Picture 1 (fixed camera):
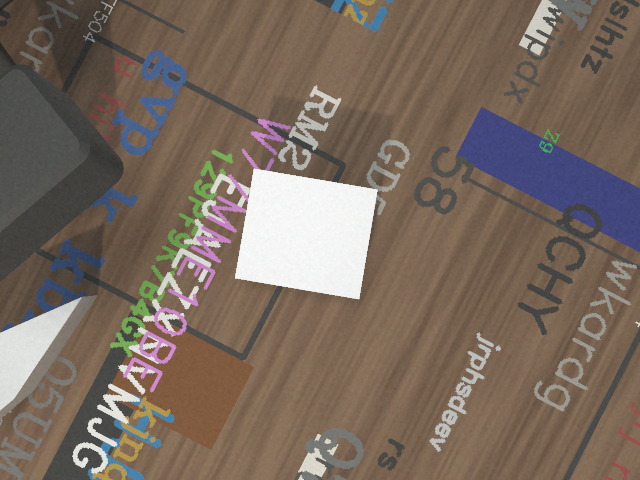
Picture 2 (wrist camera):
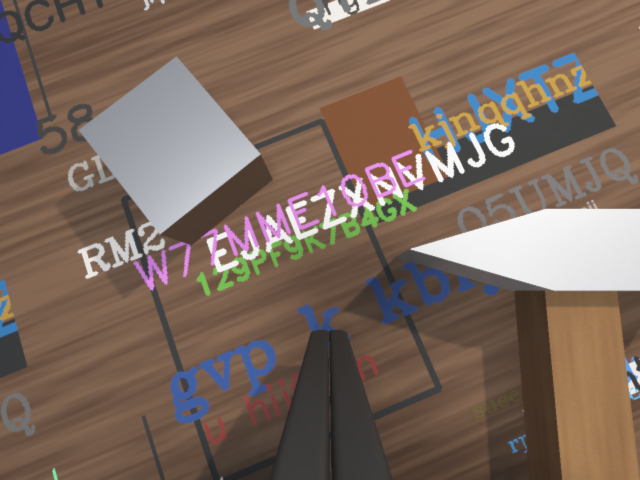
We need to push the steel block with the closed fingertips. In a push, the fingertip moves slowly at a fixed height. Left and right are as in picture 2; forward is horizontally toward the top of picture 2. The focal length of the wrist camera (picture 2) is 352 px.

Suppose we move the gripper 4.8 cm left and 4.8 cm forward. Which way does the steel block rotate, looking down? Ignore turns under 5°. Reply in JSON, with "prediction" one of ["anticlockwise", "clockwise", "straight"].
{"prediction": "clockwise"}

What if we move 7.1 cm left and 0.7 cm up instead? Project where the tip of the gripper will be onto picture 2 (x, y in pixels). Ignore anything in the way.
[52, 339]

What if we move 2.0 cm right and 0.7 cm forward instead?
[403, 309]
